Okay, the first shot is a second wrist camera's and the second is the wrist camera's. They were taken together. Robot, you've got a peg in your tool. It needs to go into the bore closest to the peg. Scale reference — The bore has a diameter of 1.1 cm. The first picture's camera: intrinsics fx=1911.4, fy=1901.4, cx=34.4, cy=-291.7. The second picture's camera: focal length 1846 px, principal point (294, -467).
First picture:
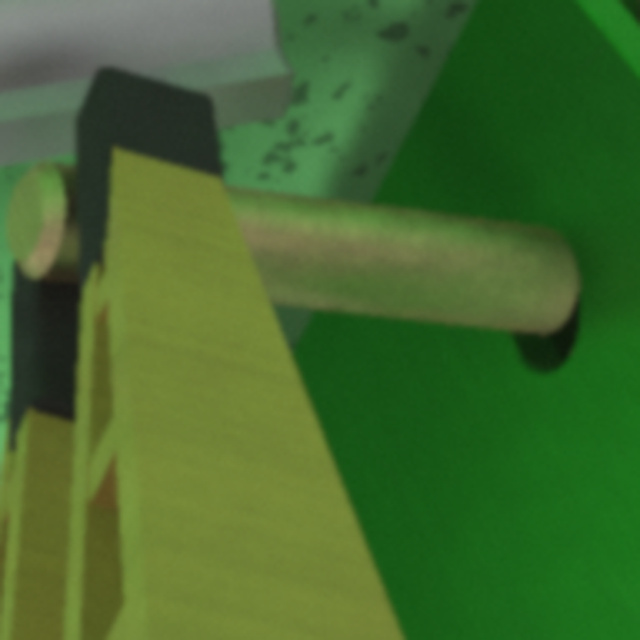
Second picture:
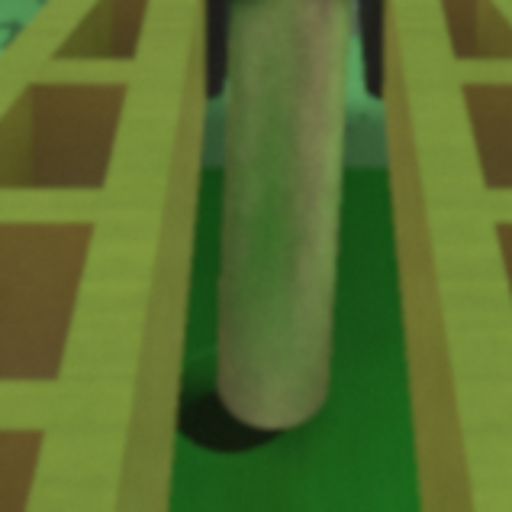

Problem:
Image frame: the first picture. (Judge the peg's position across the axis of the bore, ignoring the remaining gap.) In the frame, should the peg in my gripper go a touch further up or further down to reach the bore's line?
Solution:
down
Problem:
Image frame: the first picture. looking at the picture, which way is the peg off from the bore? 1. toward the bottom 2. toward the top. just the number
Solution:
2
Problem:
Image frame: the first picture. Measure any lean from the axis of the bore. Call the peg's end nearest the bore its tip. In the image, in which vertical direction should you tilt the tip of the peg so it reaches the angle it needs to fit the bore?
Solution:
Up
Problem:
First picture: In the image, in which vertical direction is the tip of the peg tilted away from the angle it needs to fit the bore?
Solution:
Down
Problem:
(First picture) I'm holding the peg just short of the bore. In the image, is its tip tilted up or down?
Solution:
Down
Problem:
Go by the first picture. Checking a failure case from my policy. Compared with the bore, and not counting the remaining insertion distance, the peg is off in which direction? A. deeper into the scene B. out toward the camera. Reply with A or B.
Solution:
B
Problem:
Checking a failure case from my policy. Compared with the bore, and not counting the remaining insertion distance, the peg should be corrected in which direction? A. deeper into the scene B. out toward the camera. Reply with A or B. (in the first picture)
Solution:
A
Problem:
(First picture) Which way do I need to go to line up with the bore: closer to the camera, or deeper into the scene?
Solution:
Deeper into the scene.
